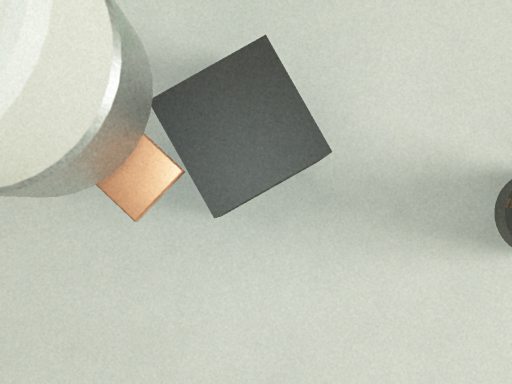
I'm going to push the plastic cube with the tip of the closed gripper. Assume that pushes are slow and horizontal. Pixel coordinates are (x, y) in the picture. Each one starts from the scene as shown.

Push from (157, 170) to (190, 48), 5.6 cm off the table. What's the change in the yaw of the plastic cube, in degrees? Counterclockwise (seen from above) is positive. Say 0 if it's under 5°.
-37

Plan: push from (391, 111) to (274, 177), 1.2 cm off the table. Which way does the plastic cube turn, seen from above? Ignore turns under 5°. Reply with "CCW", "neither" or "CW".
CW
